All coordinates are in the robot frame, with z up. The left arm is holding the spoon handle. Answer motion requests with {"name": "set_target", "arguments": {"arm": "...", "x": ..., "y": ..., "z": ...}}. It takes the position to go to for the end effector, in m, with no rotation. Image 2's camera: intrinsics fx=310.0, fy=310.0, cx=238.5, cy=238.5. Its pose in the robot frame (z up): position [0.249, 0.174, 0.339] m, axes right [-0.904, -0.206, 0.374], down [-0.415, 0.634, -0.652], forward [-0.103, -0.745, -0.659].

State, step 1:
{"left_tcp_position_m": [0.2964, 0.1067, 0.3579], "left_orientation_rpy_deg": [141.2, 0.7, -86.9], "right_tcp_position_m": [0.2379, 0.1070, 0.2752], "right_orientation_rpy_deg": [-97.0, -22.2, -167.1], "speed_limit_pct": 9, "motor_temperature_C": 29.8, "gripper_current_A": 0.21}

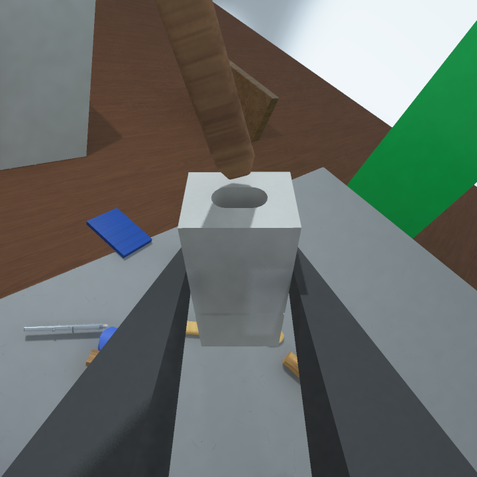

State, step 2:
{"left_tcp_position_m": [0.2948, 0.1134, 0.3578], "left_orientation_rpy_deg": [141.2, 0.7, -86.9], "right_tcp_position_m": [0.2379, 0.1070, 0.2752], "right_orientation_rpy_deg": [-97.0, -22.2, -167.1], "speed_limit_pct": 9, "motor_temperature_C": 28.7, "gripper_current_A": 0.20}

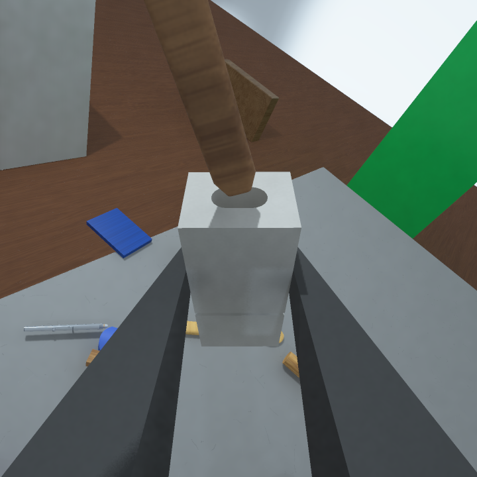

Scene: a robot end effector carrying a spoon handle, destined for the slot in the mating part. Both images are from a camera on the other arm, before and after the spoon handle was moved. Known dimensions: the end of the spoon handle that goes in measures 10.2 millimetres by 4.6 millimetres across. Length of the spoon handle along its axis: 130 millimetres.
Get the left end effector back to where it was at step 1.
{"name": "set_target", "arguments": {"arm": "left", "x": 0.2964, "y": 0.1067, "z": 0.3579}}
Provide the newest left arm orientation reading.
[141.2, 0.7, -86.9]
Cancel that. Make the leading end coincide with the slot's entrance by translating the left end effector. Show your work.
Now at [0.2948, 0.1134, 0.3578]
Move by [-0.0007, -0.0011, -0.0022]
x: 0.2948 - 0.0007 = 0.2941
y: 0.1134 - 0.0011 = 0.1123
z: 0.3578 - 0.0022 = 0.3556
=> {"name": "set_target", "arguments": {"arm": "left", "x": 0.2941, "y": 0.1123, "z": 0.3556}}
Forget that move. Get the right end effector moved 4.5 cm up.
{"name": "set_target", "arguments": {"arm": "right", "x": 0.2379, "y": 0.1070, "z": 0.3202}}
